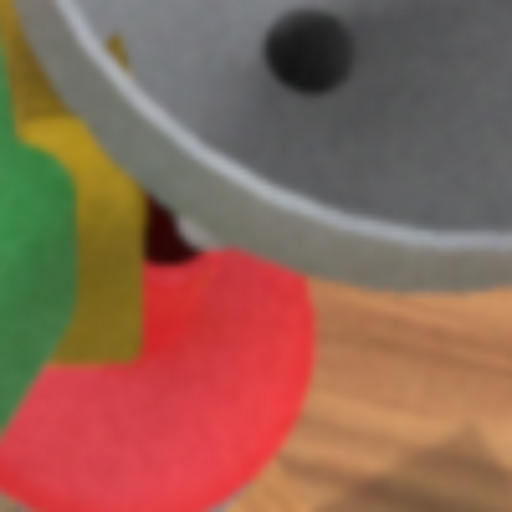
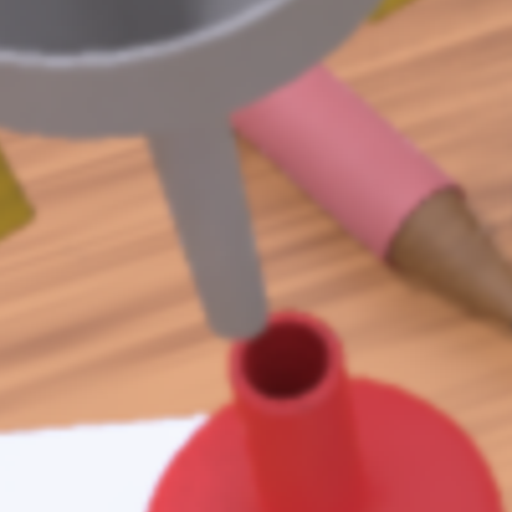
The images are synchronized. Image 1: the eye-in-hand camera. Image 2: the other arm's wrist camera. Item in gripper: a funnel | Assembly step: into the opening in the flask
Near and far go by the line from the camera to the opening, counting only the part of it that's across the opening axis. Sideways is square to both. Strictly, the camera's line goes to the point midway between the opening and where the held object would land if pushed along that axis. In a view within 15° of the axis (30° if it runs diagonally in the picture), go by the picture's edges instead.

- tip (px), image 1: (213, 215)
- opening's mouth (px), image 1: (165, 216)
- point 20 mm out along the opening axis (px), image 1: (194, 152)
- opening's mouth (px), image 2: (285, 360)
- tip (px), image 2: (237, 312)
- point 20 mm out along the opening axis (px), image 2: (264, 262)
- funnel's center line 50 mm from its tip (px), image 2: (161, 30)
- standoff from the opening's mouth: 9.5 mm
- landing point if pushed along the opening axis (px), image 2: (248, 357)
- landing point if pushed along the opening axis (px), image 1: (199, 243)
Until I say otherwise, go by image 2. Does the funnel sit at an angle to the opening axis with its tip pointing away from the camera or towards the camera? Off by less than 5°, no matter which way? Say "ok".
ok
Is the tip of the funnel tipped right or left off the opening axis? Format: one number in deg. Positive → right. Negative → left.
1
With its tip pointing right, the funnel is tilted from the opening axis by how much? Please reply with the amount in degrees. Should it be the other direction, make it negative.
1
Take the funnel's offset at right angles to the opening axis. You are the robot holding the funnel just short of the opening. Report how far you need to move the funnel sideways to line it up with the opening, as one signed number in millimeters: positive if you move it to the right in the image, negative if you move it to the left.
+3.5 mm
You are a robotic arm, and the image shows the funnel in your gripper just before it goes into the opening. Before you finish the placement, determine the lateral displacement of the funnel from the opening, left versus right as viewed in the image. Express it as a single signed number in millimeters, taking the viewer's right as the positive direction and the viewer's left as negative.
-3.5 mm
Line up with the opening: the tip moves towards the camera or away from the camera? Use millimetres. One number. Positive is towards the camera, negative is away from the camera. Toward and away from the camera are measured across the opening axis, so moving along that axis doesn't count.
1.3
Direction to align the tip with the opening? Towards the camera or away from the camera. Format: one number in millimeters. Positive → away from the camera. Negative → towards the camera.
-1.3
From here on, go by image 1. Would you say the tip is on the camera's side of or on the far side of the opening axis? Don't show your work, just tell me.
camera's side
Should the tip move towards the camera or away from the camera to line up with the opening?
away
